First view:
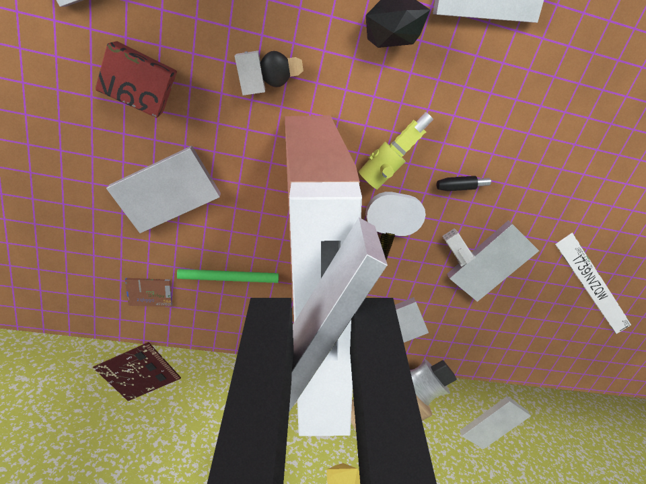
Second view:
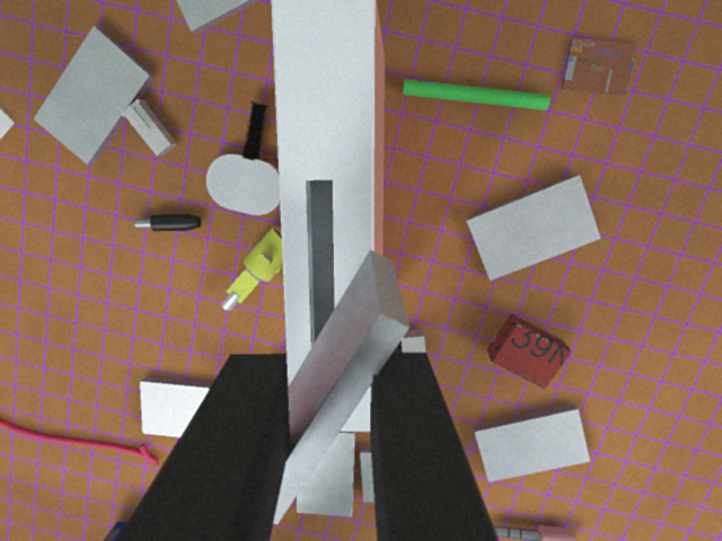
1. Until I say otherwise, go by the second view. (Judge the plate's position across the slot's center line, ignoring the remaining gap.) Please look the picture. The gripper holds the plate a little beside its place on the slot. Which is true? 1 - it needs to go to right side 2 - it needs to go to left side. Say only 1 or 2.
2
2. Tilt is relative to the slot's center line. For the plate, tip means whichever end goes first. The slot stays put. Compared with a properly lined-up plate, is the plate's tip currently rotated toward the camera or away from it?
The tip is rotated 8° toward the camera.
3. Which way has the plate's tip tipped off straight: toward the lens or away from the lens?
Toward the lens, by 8°.
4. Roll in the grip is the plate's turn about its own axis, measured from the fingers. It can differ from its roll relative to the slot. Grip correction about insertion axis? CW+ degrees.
-29°
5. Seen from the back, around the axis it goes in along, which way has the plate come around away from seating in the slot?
Clockwise
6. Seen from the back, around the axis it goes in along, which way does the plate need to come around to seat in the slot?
Counterclockwise
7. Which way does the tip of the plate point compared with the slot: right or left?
Left
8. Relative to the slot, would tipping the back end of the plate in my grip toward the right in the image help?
No
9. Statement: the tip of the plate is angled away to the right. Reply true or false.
false
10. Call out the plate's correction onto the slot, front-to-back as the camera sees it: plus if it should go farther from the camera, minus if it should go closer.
-14.1 mm
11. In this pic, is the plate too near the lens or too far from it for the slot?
Too far
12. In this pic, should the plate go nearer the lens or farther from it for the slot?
Nearer
